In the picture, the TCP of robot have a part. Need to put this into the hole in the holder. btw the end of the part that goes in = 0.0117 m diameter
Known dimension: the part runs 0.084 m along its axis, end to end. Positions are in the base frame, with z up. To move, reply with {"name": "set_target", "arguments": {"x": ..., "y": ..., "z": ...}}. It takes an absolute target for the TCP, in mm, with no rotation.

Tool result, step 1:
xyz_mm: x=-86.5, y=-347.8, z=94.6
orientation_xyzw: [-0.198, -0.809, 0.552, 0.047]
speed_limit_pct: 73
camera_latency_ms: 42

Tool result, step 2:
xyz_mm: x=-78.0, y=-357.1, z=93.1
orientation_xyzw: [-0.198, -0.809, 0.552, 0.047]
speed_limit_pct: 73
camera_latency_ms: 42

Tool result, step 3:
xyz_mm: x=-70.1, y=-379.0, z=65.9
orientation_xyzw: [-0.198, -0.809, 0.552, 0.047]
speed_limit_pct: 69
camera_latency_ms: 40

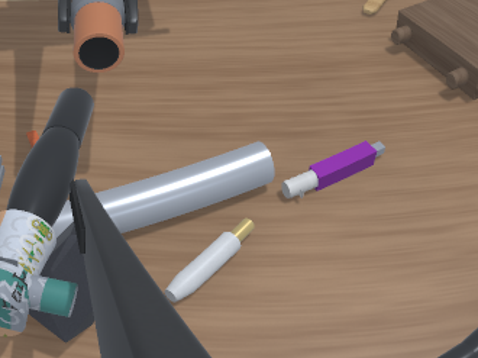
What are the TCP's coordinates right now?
x=-70.1, y=-379.0, z=65.9
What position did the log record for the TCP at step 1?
x=-86.5, y=-347.8, z=94.6
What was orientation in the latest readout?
[-0.198, -0.809, 0.552, 0.047]
